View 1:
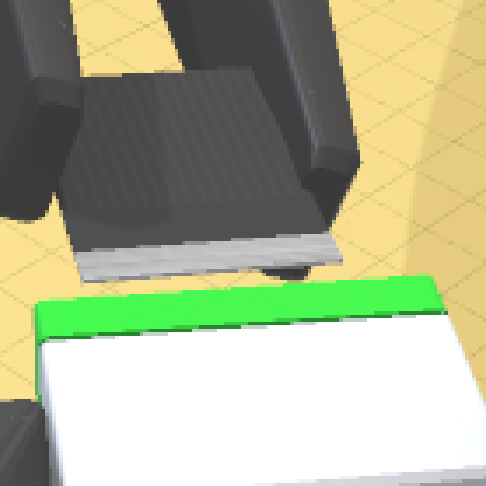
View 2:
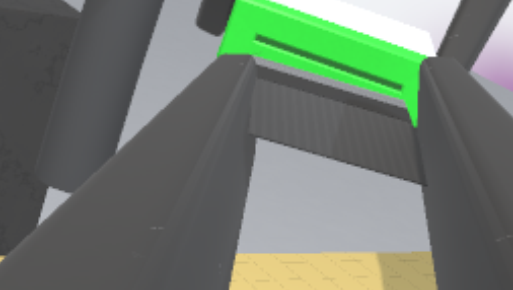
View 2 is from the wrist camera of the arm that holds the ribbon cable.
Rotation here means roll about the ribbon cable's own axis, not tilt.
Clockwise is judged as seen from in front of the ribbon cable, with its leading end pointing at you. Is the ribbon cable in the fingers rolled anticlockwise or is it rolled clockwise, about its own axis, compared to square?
Anticlockwise
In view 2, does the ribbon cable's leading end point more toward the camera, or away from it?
Away
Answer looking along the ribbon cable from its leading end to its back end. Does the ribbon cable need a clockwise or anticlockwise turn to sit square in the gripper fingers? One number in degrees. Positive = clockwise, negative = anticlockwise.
17.0
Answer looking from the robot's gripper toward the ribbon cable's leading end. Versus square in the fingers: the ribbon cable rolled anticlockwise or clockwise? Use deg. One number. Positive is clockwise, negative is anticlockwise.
17.0
